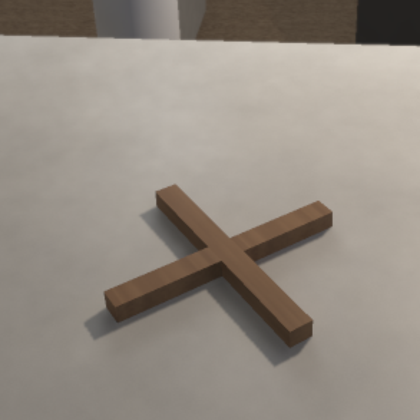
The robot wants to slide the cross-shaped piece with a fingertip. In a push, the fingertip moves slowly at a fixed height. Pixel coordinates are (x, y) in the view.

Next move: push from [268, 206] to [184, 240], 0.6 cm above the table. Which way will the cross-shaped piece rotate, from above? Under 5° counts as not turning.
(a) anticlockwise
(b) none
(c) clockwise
a
